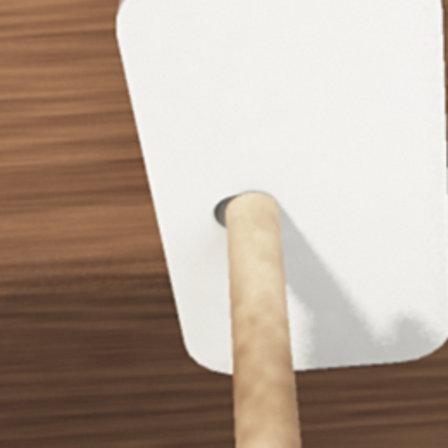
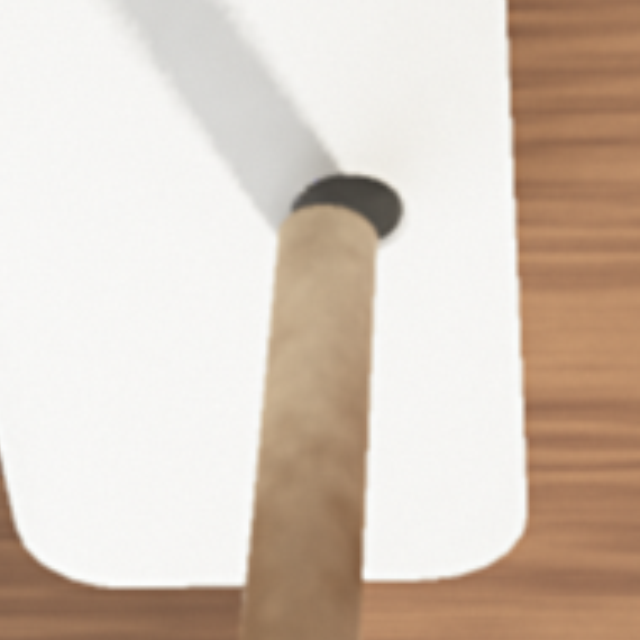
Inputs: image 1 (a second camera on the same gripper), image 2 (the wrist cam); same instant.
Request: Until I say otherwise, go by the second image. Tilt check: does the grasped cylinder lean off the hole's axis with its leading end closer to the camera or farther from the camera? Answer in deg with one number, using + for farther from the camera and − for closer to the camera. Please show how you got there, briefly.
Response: If it were straight, the grasped cylinder would be seen about 51° from end-on
It's seen about 50° from end-on
Its tail end leans 51 - 50 = 1° closer to the camera, so its leading end points farther from the camera
So: 1
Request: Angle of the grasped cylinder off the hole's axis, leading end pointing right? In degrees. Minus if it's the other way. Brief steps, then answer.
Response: Leading end at (327, 236)
20 mm back along its center line: (302, 604)
If it were straight, that would be at (331, 607)
The difference has a component of 28.7 px left
At about 22.4 px/mm, that's 28.7 / 22.4 = 1.3 mm
Its tail end leans asin(1.3 / 20) = 4° that way, so its leading end points right
So: 4
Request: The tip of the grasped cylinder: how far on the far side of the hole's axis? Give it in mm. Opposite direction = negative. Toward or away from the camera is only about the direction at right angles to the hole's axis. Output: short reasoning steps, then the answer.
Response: The second image: leading end at (327, 236), hole at (350, 214)
The first image: leading end at (252, 208), hole at (241, 215)
Let g be the gap along the axis, d the offset away from the second image's camera, and s the offset to the right in the second image
s ≈ -1.2 mm
In the second image it looks 1.1 mm out along the axis: 0.77 g + 0.64 d = 1.1
In the first image it looks -0.6 mm out along the axis: 0.77 g - 0.64 d + 0.04 s = -0.6
Solving: g = 0.4 mm, d = 1.3 mm
So: 1.3
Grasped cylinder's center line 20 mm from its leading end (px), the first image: (265, 399)
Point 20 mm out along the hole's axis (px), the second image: (358, 583)
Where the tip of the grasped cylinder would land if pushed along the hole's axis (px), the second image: (327, 231)
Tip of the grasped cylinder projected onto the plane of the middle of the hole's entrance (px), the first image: (252, 206)
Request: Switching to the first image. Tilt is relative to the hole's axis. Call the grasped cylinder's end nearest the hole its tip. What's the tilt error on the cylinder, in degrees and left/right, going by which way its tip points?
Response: 4° left
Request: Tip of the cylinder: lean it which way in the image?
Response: Right
